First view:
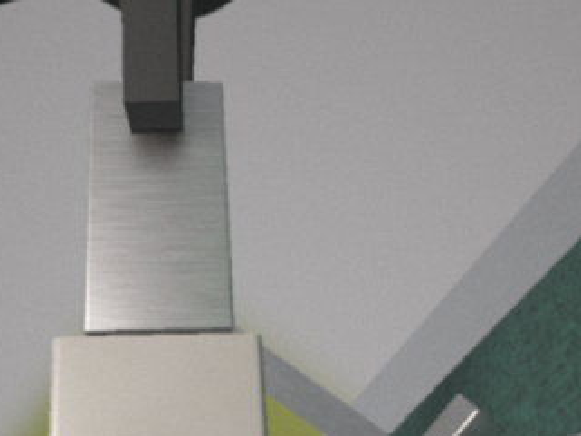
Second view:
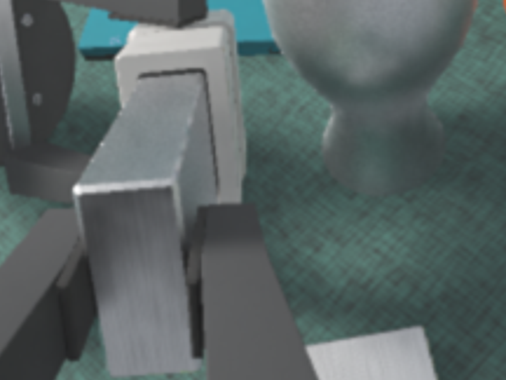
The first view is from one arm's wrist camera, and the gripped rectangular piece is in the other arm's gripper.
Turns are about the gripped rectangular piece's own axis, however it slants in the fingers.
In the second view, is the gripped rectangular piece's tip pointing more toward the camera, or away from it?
away
